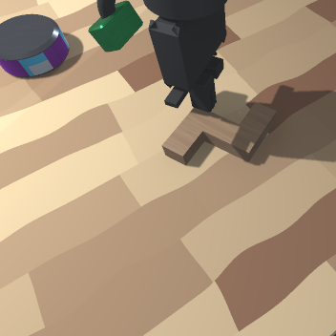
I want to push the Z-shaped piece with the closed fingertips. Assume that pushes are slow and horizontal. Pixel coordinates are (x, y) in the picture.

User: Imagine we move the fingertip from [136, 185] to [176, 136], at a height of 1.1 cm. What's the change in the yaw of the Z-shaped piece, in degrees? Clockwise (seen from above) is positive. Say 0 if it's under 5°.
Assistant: 15
